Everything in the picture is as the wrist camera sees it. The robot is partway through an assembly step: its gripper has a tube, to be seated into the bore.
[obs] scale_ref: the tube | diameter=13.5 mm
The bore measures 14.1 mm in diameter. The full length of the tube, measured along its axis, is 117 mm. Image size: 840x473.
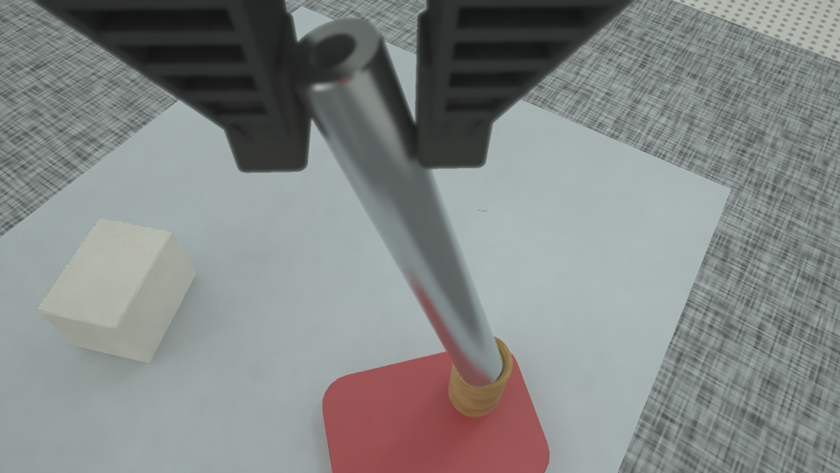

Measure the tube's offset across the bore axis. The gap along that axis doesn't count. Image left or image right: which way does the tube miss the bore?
Image left

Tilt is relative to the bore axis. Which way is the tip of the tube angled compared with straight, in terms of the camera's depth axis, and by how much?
Away from the camera, 6°

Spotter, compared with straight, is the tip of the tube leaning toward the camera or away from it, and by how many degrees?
Away from the camera, 6°

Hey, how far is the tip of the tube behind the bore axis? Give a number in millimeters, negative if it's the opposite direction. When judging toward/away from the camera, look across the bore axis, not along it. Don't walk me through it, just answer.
-5

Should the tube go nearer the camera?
No

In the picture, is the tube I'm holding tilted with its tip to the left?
No

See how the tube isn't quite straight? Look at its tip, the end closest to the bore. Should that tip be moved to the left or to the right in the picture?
Left
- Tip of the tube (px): x=479, y=364
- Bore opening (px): x=483, y=360
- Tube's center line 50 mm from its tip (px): x=443, y=287
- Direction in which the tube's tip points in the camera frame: [0.25, 0.53, 0.81]
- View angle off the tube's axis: 22°

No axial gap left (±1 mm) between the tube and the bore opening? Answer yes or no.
No
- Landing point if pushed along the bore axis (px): x=476, y=374
